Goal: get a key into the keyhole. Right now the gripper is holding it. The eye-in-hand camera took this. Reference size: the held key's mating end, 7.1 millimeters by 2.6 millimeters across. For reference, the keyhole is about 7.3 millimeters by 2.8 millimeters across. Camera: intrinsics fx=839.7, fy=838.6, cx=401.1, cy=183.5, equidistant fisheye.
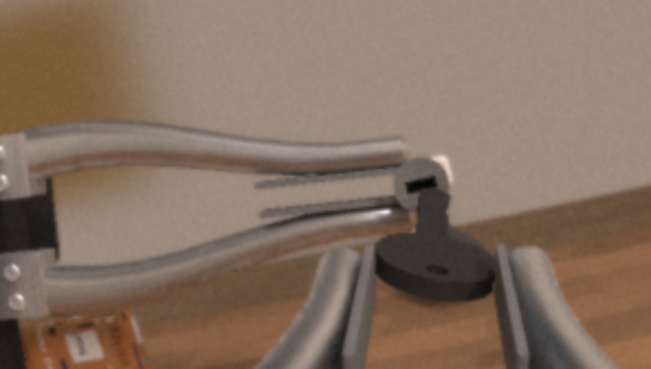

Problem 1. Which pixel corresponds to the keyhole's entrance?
(421, 185)

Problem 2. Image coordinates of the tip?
(434, 194)

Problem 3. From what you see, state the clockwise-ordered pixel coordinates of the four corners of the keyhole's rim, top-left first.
(404, 182), (435, 175), (438, 187), (407, 194)

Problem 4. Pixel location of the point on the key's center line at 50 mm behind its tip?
(435, 282)

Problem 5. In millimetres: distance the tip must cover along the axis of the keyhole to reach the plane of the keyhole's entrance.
Hard to tell from nearly end-on: roughly 1 to 21 mm. A look from the side would help.

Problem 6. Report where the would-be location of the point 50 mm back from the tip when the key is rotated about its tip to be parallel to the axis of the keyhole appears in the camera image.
(426, 219)

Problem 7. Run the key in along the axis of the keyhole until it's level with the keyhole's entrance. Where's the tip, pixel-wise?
(435, 191)

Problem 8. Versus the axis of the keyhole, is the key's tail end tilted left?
no

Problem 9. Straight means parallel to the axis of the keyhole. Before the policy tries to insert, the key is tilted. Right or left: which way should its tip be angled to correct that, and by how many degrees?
Right, 2 degrees

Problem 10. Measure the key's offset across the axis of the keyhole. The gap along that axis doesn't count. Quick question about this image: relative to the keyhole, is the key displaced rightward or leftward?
It's displaced rightward.

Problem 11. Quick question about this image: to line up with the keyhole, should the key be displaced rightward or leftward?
It should be displaced leftward.

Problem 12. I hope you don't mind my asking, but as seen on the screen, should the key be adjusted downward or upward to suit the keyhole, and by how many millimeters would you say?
Upward, 1.4 mm

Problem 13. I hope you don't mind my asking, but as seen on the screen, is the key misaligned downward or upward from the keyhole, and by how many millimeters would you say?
Downward, 1.4 mm

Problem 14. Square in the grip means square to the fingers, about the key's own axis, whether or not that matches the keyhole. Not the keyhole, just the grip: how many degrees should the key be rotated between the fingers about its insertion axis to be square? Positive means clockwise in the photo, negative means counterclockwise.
-11°

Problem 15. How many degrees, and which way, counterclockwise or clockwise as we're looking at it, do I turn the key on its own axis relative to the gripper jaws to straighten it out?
11 degrees counterclockwise

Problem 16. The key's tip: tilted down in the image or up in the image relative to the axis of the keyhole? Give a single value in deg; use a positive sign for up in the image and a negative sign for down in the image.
12

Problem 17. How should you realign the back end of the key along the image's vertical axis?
Tilt it up

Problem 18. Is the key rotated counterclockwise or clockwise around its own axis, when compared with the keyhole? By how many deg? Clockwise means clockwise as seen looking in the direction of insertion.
clockwise, 24 degrees

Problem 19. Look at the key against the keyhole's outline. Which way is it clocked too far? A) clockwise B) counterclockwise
A
